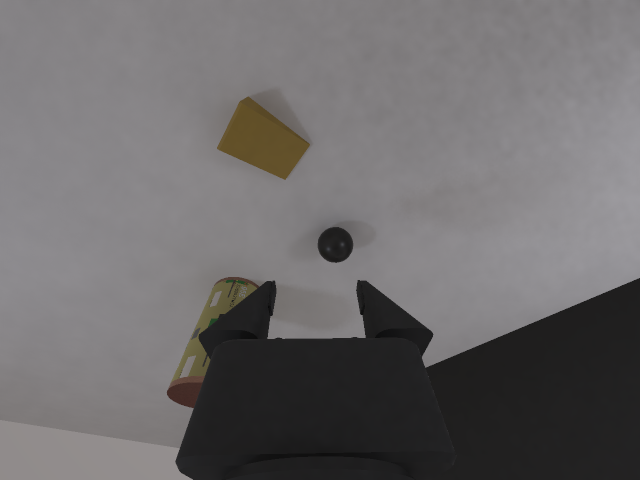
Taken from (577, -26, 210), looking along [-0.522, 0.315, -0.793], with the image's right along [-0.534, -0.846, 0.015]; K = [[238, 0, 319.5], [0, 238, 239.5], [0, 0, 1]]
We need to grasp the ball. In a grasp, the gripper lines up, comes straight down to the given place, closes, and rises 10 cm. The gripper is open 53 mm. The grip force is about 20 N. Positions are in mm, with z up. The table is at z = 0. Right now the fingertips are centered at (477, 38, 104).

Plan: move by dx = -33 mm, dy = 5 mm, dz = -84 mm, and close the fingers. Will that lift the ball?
Yes.

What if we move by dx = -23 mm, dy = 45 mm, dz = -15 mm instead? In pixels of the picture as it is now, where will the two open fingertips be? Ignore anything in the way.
(252, 308) and (317, 307)

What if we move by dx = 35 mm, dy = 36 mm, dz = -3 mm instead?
(196, 271) and (280, 270)

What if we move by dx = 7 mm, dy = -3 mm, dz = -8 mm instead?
(274, 268) and (354, 268)

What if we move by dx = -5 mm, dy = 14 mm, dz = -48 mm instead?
(274, 251) and (337, 251)
